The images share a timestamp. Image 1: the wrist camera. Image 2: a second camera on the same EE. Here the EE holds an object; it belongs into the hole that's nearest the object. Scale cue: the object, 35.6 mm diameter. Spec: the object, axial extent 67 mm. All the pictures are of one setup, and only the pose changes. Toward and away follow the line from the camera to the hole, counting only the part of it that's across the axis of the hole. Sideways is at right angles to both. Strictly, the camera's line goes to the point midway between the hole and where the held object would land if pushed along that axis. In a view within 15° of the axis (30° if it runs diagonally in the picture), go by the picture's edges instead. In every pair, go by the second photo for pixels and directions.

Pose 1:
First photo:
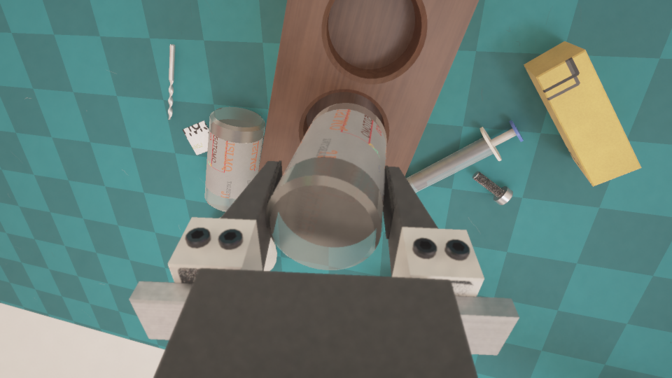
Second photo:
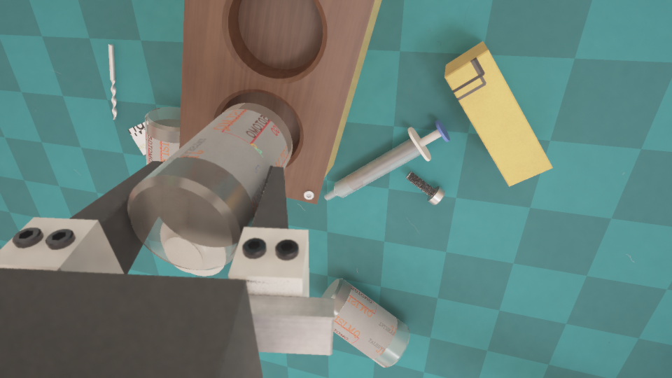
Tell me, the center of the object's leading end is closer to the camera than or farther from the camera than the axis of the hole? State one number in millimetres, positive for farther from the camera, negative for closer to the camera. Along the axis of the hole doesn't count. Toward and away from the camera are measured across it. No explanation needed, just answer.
-3

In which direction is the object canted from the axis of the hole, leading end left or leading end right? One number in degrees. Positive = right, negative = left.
6
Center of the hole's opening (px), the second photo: [258, 133]
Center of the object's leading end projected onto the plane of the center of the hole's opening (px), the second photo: [261, 128]

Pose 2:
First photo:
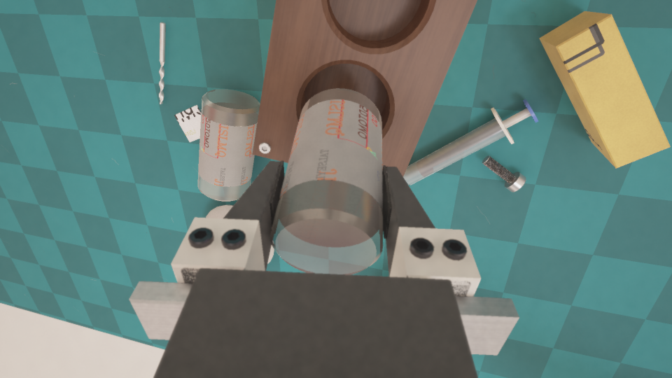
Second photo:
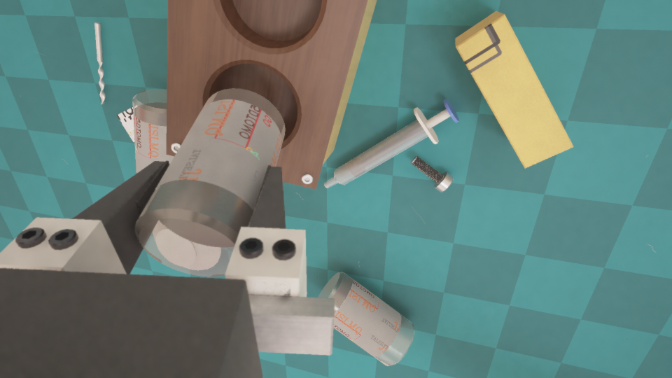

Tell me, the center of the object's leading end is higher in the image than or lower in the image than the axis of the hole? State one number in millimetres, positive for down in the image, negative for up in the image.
3

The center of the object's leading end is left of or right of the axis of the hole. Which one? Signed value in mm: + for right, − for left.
-2

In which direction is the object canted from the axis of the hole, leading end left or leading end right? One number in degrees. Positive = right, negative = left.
3
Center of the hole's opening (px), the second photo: [252, 110]
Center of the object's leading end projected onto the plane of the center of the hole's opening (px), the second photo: [249, 116]

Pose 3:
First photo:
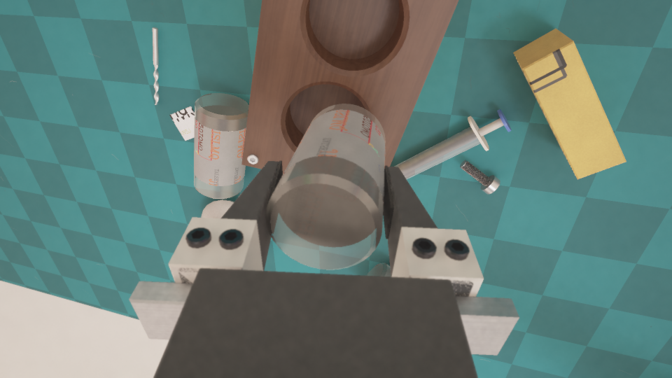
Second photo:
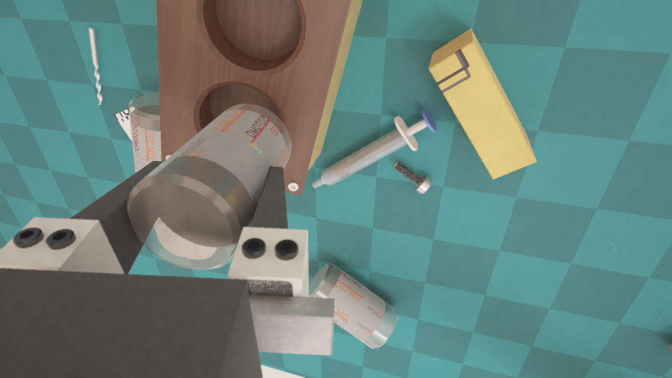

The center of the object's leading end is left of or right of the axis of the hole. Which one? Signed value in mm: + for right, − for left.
9

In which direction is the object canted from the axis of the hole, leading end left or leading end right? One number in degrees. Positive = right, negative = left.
8
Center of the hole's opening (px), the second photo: [240, 126]
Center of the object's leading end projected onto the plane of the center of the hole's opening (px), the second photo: [259, 127]

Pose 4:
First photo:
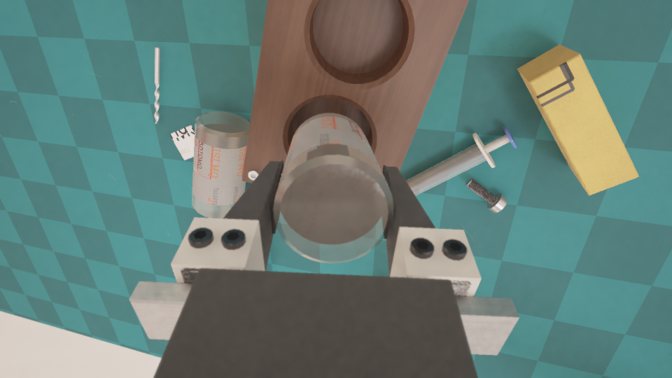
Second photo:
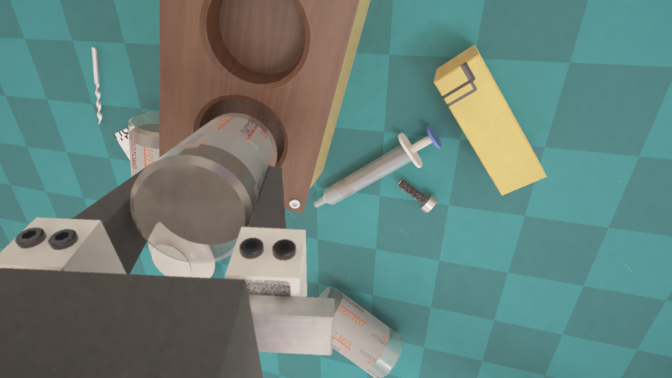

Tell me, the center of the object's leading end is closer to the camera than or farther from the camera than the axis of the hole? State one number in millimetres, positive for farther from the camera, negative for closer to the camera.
2

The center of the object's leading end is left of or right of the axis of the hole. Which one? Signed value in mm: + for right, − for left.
1
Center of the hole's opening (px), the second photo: [241, 141]
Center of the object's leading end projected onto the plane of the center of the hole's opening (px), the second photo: [241, 145]
